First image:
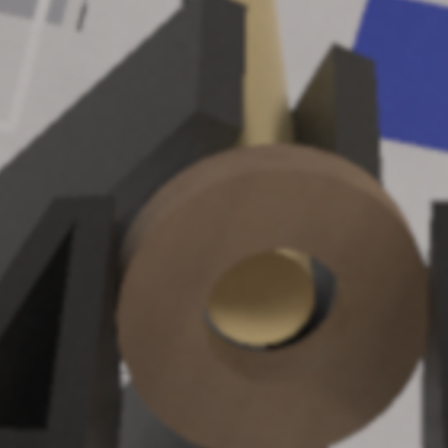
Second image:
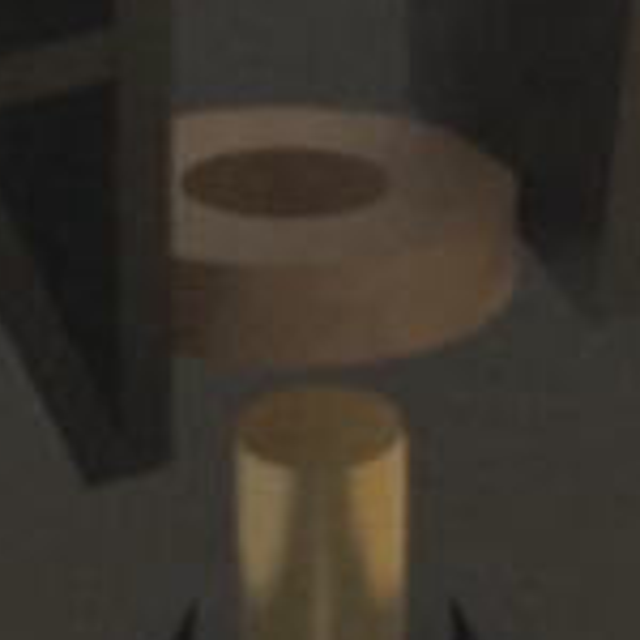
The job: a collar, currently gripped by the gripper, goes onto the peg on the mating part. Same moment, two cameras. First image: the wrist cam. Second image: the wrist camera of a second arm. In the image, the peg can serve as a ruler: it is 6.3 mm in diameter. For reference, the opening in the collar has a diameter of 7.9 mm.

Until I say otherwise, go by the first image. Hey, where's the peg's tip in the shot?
[259, 296]

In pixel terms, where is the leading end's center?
[267, 286]

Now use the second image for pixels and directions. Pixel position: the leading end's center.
[284, 283]

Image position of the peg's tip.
[319, 427]

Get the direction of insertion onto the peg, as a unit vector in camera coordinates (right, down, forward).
[0.00, 0.88, 0.48]

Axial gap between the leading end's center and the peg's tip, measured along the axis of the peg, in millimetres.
4.6 mm

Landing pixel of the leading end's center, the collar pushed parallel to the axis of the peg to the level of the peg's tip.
[287, 387]

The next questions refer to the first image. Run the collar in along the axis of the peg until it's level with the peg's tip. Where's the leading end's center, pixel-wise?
[263, 246]

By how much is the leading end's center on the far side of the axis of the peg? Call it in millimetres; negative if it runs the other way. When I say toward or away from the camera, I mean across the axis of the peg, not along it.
-3.3

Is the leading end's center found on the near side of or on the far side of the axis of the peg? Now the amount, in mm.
near side, 3.3 mm

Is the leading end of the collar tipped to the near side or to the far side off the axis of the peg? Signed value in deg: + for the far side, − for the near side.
5

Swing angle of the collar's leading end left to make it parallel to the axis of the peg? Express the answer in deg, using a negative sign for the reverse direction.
-4

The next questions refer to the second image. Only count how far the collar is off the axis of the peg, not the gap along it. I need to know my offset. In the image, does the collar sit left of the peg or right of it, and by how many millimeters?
Left of it, 1.2 mm

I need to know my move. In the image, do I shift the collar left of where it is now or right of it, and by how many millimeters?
Right of it, 1.2 mm
